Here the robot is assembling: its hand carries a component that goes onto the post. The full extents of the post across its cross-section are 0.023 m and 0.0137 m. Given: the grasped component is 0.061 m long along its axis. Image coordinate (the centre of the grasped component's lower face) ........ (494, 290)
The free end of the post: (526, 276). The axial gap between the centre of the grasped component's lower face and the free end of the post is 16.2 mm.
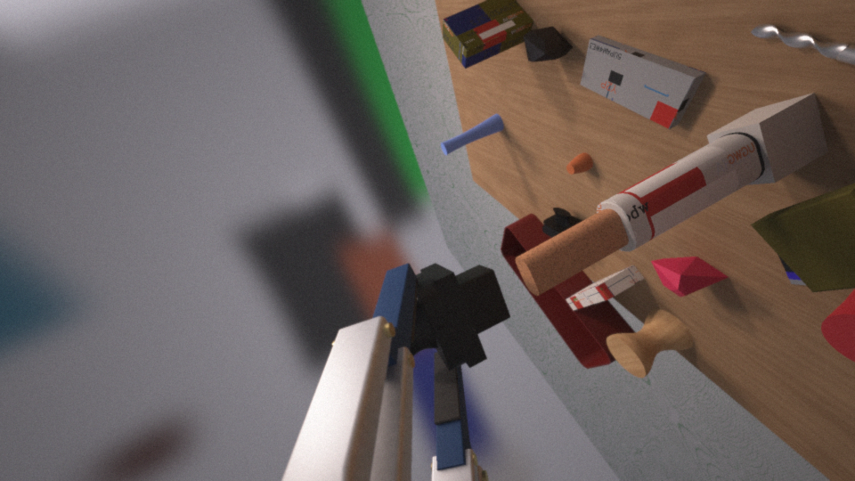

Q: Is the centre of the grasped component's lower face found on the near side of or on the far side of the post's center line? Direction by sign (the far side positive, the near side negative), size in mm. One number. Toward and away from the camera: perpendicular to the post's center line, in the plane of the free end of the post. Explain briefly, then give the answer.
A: Leading end at (494, 290), post at (526, 276)
Gap along the axis ≈ 16.2 mm
Pushed straight on, it lands at (518, 276)
Its miss has a component of 7.2 px to the far side
Scale that way ≈ 0.58 px/mm
Offset = 7.2 / 0.58 = 12.4 mm
Answer: 12.4
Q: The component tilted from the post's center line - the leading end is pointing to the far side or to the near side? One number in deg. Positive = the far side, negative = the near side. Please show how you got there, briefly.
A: If it were straight, the component would be seen about 77° from end-on
It's seen about 71° from end-on
Its back end leans 77 - 71 = 6° to the near side, so its leading end points to the far side
Answer: 6
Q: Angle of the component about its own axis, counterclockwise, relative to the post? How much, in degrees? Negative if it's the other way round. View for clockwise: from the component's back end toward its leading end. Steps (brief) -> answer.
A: Across its leading end, its midline runs from (485, 266) to (502, 312)
Matched to the post, that would run from (485, 266) to (502, 312)
So it's rolled about 0°
Answer: 0
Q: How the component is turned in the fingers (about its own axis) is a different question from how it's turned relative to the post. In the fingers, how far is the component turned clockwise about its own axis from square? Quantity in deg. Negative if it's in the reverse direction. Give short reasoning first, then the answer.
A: Across its leading end, its midline runs from (485, 266) to (502, 312)
Square in the fingers, that would run from (489, 268) to (499, 310)
So it's rolled about 16° counterclockwise
Answer: -16
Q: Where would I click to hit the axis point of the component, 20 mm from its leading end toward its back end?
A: (463, 304)
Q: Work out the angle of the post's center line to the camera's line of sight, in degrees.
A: 71
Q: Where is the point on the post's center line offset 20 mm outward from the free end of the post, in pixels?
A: (494, 294)
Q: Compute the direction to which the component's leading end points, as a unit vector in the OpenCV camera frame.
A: [0.90, -0.39, 0.20]
